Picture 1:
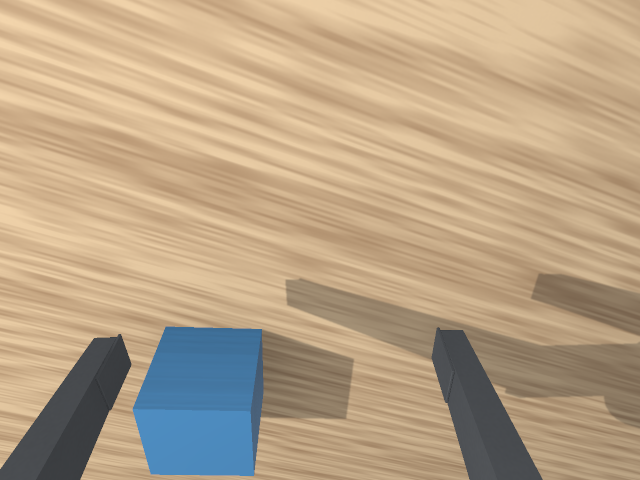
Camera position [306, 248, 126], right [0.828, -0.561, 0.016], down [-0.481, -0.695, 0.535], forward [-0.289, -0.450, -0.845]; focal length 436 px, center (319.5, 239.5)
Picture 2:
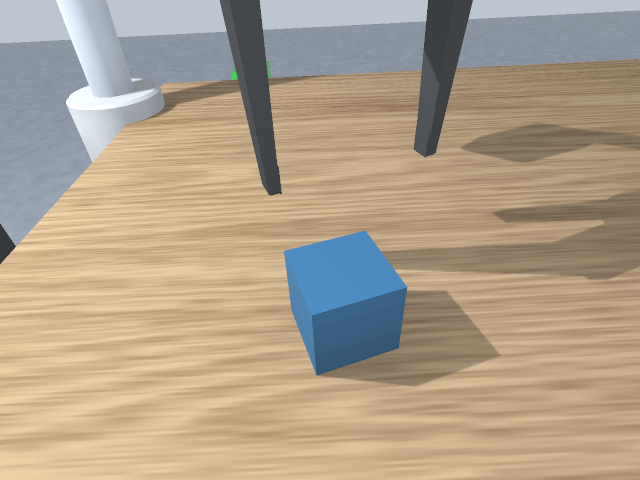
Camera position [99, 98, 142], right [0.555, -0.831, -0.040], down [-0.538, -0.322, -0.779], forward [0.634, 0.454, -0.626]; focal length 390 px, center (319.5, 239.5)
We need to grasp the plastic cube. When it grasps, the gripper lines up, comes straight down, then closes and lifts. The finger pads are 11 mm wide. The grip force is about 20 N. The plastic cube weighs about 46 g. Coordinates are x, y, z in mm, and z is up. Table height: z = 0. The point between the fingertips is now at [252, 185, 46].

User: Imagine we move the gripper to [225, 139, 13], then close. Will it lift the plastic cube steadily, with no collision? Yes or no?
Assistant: No
